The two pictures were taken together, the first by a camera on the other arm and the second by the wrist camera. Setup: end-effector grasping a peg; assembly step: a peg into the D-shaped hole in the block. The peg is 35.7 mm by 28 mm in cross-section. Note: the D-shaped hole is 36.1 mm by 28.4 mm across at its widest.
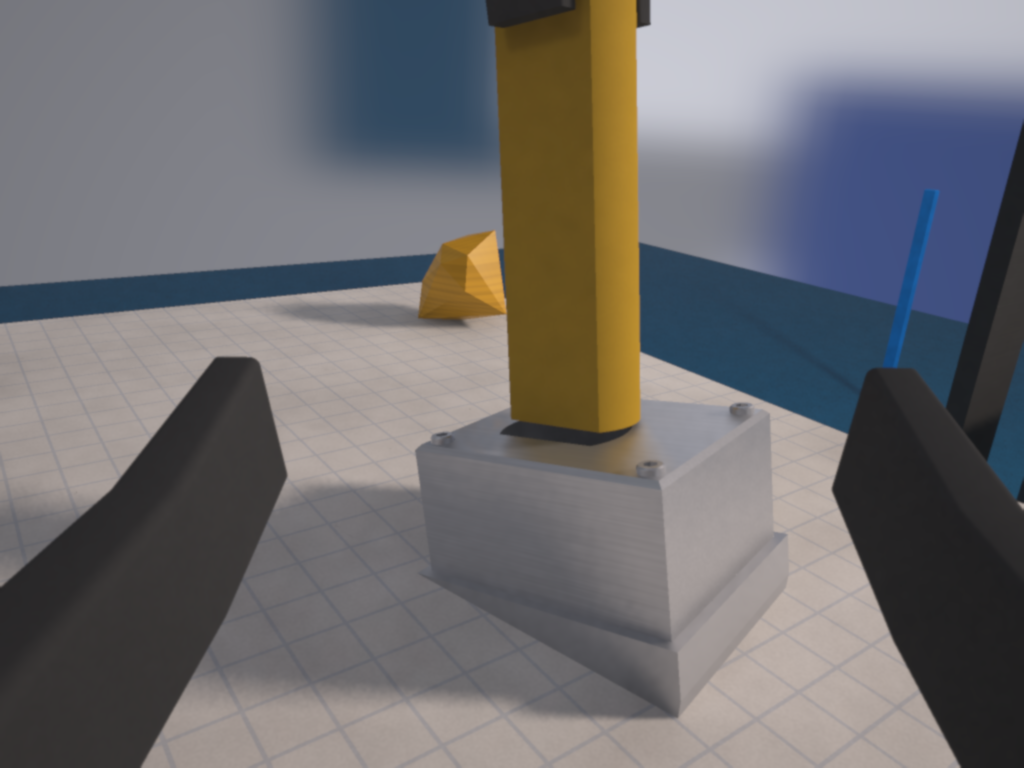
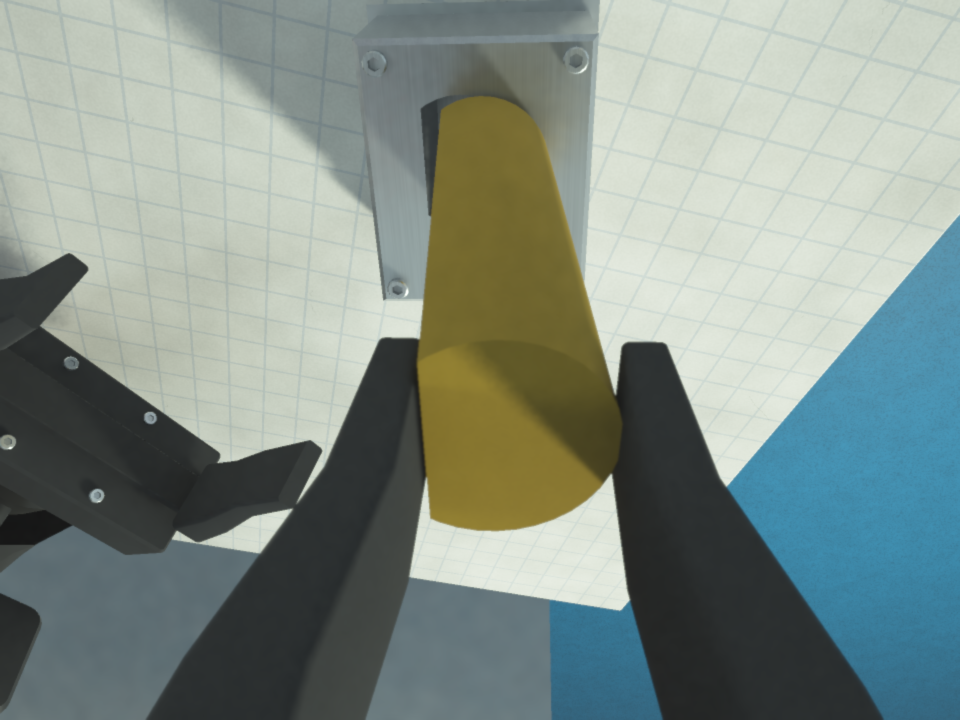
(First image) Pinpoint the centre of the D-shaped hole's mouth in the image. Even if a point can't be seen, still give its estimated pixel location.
(565, 428)

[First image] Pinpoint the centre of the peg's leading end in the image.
(574, 418)

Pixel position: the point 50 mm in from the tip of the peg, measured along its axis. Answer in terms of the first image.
(570, 233)

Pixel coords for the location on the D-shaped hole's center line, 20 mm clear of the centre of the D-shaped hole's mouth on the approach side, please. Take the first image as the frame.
(558, 356)

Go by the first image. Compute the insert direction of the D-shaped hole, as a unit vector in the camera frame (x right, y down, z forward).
[0.10, 0.97, 0.22]

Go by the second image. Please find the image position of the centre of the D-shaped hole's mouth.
(462, 163)

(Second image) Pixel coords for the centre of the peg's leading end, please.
(481, 164)

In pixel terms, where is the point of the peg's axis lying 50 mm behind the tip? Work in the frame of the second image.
(485, 248)

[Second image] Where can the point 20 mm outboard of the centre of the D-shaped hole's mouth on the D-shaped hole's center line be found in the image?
(456, 190)

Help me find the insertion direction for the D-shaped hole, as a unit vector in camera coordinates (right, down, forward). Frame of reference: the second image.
[0.06, -0.56, 0.83]

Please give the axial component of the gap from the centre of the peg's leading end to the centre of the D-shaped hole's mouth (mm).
1.5 mm

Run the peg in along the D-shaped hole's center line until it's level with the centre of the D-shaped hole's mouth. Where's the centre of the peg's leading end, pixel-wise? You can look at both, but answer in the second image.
(481, 162)

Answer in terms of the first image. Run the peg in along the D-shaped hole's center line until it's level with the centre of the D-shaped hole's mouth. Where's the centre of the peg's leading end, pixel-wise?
(575, 423)

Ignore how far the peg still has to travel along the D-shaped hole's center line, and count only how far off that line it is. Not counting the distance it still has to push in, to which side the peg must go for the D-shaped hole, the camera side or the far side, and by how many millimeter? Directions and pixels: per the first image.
To the camera side, 4.4 mm.

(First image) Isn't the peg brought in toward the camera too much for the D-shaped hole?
No

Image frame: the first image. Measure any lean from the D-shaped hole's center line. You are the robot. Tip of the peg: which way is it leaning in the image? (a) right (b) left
b

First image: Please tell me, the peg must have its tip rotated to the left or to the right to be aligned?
To the right.

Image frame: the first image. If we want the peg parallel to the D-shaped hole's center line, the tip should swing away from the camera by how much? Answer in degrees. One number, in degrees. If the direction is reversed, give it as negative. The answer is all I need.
2.7

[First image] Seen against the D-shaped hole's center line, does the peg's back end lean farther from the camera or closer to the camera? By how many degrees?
Farther, 2.7°

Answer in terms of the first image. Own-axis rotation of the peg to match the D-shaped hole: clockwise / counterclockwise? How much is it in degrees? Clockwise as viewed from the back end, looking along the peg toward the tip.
Counterclockwise, 0.7°
